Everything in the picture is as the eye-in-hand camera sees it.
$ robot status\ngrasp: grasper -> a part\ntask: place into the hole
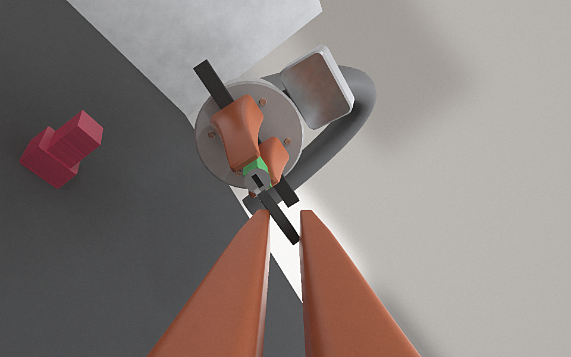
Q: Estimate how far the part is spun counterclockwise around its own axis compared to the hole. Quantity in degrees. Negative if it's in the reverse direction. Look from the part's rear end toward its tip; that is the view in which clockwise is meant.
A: 0
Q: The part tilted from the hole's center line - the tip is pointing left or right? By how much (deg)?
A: Left, 11 degrees
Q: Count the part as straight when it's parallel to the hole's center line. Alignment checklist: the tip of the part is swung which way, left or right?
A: left
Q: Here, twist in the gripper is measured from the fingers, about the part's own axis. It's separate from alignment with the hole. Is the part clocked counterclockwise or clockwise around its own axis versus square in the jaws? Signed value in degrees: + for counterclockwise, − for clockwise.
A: 33
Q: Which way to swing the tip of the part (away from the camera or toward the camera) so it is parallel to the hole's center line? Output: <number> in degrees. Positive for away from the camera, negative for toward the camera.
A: -5
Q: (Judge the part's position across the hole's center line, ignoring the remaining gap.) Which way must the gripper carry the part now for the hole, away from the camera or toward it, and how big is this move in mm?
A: Away from the camera, 2.8 mm.
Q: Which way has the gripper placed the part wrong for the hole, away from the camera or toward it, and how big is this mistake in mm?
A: Toward the camera, 2.8 mm.
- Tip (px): (257, 192)
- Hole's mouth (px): (257, 180)
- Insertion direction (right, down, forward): [-0.12, -0.32, 0.94]
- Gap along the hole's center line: 22.3 mm
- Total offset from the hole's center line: 2.9 mm
